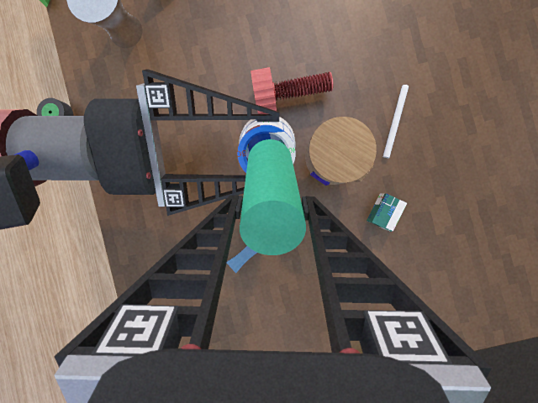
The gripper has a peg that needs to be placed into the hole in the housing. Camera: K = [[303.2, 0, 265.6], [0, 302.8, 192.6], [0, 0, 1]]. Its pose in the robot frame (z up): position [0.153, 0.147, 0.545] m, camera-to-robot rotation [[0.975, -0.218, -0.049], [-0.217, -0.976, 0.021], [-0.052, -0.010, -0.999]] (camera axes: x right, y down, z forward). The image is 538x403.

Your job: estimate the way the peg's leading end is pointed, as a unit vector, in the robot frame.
[0.06, 0.48, -0.88]

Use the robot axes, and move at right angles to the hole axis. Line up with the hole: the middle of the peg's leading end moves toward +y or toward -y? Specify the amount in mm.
1 mm +y

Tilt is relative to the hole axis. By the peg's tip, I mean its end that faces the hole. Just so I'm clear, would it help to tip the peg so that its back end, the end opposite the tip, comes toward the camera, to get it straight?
Yes

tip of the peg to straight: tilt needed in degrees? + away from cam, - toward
+2.1°

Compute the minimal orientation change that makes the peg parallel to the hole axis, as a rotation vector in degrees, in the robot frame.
[-3, -1, -1]

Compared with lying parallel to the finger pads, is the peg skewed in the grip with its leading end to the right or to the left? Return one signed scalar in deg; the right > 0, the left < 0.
-1.7

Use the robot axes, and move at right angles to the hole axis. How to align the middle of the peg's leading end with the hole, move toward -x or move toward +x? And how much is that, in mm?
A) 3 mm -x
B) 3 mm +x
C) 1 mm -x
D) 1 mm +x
A

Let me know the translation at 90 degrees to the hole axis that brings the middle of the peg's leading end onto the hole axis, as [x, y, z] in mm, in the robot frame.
[-2.5, 1.2, 0.4]

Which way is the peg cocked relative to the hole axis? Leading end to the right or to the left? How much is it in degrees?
1.8° left

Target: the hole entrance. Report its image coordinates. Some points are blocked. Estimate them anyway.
(266,154)

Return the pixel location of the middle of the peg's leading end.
(269,160)

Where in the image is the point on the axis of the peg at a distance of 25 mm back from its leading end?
(270,174)

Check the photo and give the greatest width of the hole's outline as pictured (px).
42

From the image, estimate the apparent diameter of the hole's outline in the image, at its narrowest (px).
40

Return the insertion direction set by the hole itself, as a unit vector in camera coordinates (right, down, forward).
[0.03, -0.44, 0.90]

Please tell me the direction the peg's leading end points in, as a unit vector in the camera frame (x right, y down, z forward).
[-0.01, -0.47, 0.88]

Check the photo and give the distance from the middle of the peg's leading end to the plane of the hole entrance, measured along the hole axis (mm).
11

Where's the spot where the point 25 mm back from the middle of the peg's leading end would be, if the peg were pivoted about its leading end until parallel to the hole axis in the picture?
(269,173)

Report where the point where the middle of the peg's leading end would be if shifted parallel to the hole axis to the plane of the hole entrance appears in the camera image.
(270,155)

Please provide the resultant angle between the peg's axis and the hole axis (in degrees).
2.8
